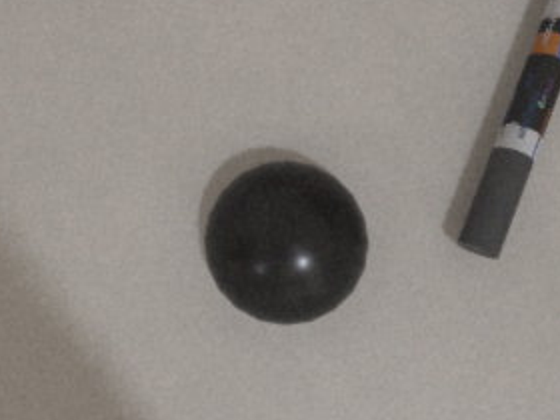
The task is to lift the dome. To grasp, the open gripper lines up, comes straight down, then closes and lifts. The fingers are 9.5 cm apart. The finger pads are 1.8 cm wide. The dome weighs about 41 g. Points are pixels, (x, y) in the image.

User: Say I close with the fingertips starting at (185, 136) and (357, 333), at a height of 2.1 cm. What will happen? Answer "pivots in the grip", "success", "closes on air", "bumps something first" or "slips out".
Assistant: slips out
